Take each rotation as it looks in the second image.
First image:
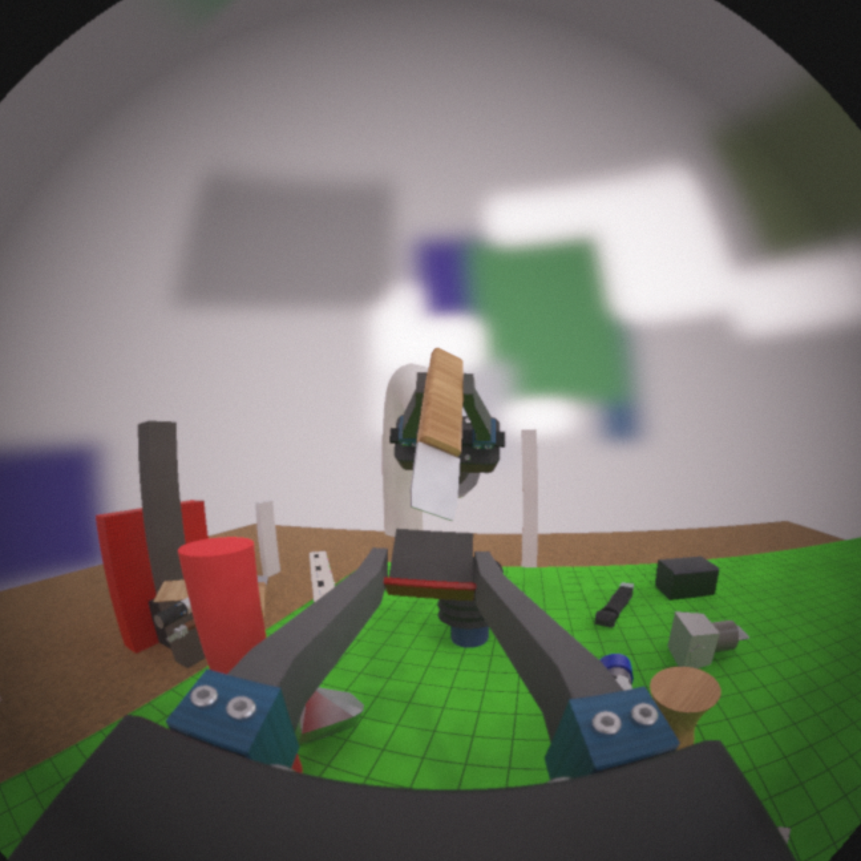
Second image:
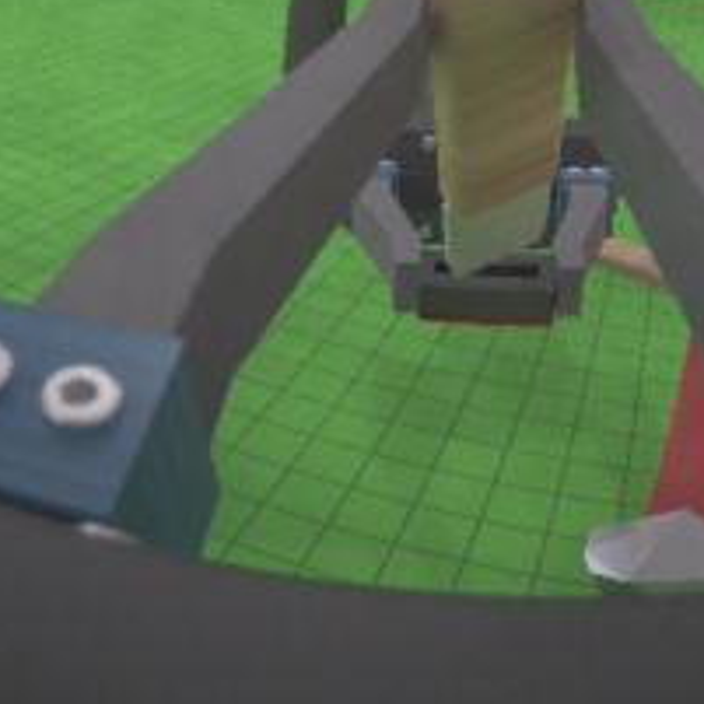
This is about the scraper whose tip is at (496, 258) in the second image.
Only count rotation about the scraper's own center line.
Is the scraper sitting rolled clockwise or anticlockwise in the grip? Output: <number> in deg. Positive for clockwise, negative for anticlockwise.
-30.7
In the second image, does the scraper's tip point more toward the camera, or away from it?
Away
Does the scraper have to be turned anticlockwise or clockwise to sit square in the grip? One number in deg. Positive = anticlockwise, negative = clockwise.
-30.7
